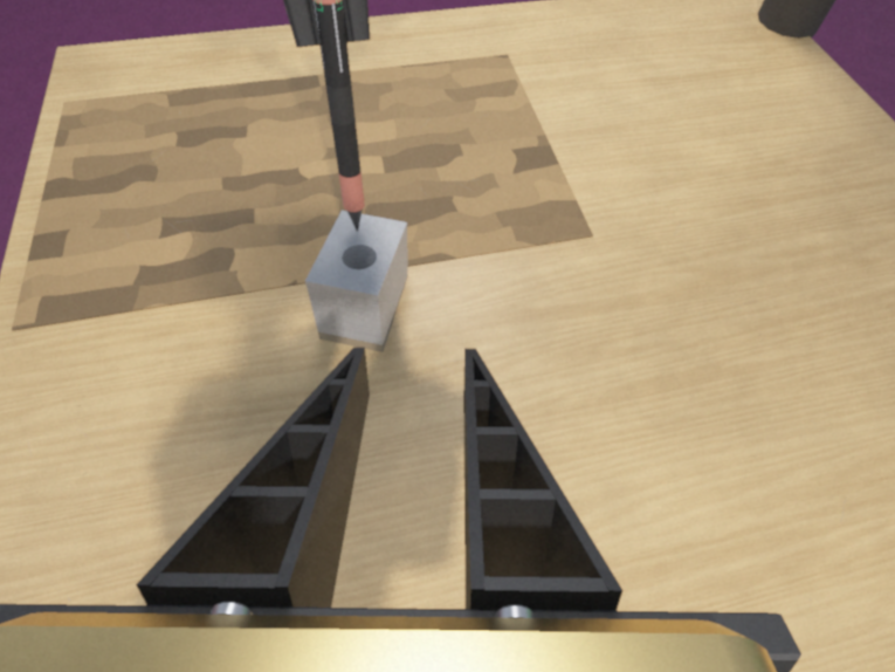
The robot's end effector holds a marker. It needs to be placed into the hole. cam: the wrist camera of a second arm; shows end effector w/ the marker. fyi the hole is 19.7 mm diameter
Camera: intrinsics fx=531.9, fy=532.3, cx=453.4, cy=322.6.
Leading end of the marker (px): [357, 230]
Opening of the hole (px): [359, 256]
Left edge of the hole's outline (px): [341, 258]
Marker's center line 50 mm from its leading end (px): [347, 156]
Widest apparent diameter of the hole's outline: 35 px
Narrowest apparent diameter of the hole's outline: 25 px
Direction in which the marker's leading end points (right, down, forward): [-0.04, 0.63, 0.77]
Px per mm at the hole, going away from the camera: 1.3
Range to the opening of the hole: 30.9 cm

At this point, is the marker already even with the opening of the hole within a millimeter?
Yes
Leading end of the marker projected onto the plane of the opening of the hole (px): [357, 231]

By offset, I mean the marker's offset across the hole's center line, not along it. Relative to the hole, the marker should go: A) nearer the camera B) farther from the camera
A

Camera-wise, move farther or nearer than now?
Nearer

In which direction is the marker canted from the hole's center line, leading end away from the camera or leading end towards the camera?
Towards

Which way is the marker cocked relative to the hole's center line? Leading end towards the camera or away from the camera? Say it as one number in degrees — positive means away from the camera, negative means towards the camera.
-2.2
